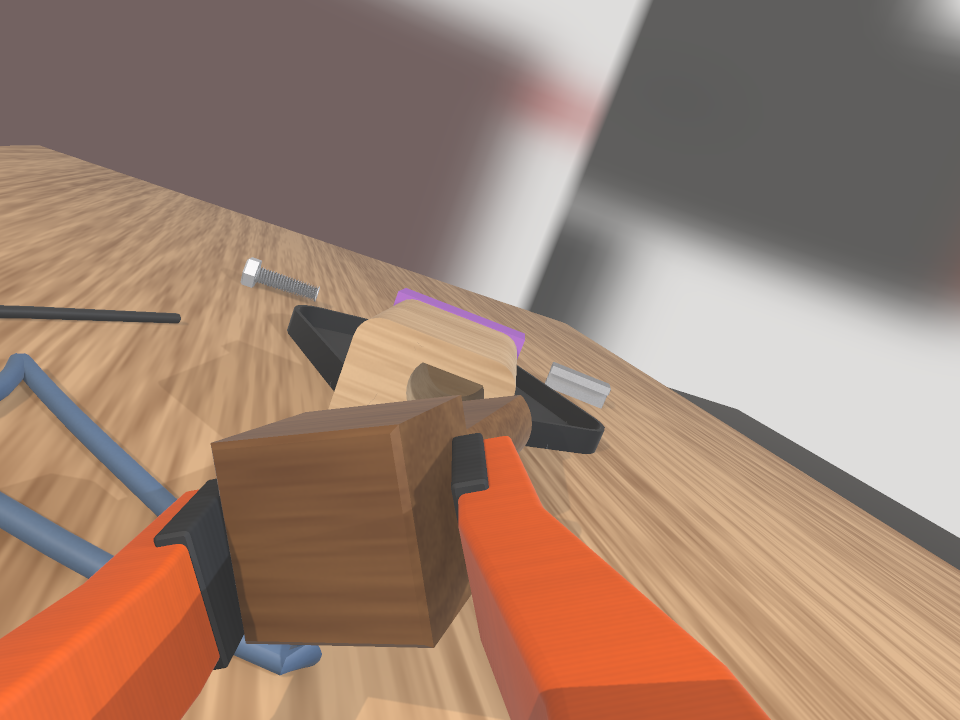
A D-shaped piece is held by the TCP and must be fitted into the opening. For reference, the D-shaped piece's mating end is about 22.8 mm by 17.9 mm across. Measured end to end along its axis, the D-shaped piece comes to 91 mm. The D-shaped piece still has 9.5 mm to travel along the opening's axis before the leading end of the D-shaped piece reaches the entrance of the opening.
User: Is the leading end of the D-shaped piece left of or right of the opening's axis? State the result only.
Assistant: right

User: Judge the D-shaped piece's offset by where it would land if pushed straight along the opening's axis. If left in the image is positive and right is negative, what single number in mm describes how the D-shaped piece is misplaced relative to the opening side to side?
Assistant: -15.2 mm
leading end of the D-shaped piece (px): (492, 421)
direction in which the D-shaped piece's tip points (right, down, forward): [0.31, -0.10, 0.95]
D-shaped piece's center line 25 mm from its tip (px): (462, 441)
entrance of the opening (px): (445, 394)

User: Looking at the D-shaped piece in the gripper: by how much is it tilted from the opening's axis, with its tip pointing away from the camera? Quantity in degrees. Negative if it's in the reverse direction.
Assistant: 0

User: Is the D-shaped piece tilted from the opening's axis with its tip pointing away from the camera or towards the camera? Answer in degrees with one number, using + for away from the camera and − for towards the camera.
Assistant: 0
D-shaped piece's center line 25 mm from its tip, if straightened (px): (487, 450)

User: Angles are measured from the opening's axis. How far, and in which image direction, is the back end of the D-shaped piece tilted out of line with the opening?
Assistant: 15° to the left

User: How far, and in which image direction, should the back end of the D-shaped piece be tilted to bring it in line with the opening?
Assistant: 15° to the right
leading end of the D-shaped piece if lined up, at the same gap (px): (440, 402)

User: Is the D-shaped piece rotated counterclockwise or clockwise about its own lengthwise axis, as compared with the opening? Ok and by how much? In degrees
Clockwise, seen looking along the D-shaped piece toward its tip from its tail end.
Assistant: 31° counterclockwise
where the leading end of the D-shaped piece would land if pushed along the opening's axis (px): (493, 412)
